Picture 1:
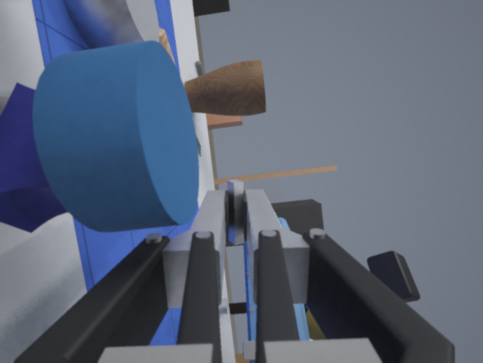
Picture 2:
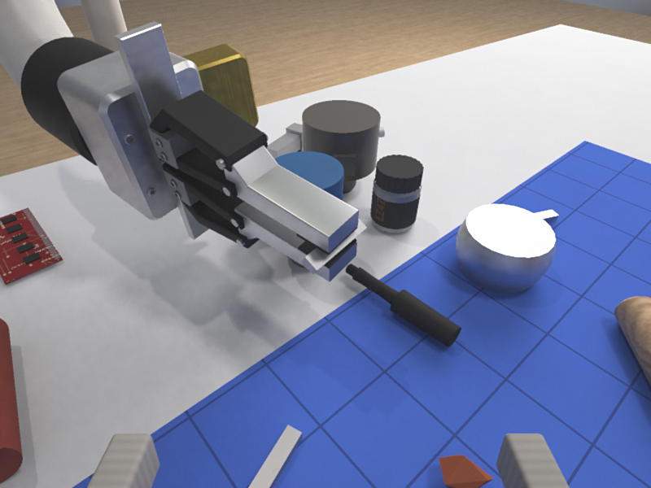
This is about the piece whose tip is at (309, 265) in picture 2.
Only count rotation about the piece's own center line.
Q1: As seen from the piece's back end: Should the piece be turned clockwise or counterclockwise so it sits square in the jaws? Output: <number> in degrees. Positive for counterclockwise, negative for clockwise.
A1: -27.8
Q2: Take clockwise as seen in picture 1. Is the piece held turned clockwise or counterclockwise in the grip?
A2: counterclockwise
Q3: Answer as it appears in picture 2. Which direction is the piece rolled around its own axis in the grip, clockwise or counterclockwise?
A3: clockwise
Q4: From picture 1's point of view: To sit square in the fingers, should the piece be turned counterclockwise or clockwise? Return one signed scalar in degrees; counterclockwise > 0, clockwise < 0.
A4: -27.8
